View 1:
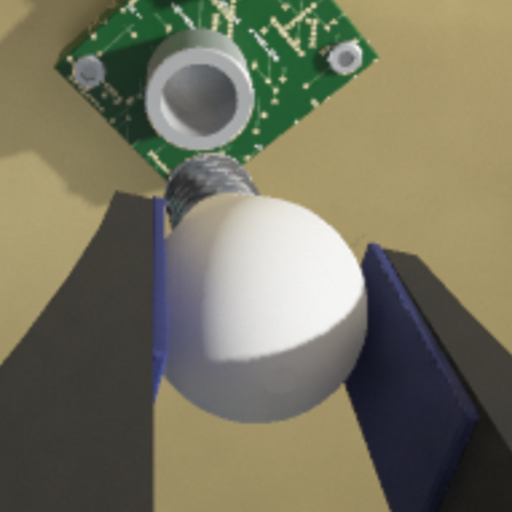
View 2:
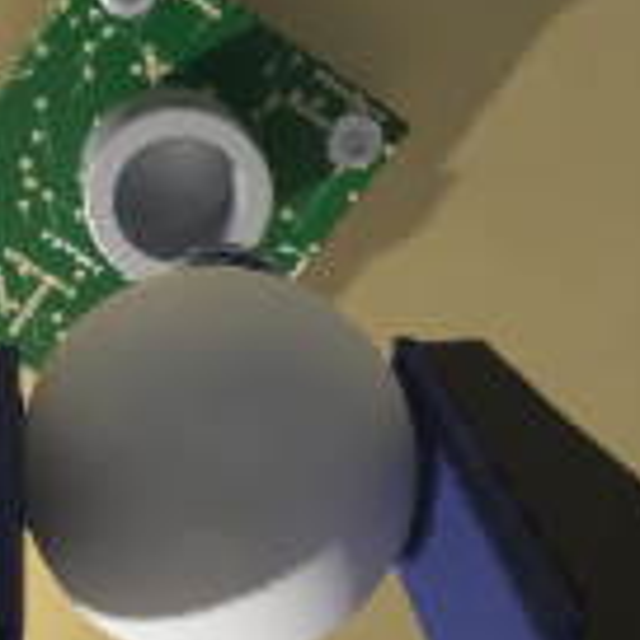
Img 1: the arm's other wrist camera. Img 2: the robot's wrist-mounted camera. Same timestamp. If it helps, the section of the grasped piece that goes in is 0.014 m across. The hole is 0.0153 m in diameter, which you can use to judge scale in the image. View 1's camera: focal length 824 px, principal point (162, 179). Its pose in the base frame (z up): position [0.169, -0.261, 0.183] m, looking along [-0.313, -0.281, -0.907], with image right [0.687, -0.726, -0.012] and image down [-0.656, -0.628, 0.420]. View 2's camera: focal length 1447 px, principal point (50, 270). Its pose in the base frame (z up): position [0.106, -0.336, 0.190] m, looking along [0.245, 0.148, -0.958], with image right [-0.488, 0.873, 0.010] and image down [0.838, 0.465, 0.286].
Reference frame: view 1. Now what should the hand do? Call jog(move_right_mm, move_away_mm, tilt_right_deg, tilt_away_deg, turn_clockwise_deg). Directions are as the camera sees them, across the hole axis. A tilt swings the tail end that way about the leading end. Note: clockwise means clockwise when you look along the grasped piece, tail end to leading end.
jog(-0.1, 0.2, -8, -2, 0)

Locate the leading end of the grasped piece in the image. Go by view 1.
(207, 192)

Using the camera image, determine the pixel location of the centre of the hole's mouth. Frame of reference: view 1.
(199, 101)

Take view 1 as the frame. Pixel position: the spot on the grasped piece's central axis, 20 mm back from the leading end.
(235, 262)

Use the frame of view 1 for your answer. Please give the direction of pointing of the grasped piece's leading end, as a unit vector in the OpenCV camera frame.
[-0.13, -0.44, 0.89]

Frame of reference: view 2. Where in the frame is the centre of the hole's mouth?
(179, 200)

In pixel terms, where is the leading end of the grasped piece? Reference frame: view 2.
(223, 316)

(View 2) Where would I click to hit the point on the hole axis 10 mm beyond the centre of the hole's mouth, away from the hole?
(187, 222)

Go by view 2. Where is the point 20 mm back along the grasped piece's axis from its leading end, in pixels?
(218, 404)

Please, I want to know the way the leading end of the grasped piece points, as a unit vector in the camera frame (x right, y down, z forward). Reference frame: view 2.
[0.13, -0.29, 0.95]

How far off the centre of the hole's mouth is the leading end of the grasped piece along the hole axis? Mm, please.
41.8 mm

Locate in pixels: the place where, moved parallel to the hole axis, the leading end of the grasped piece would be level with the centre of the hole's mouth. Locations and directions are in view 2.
(178, 201)

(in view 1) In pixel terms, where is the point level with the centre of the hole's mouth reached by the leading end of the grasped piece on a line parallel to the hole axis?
(199, 100)
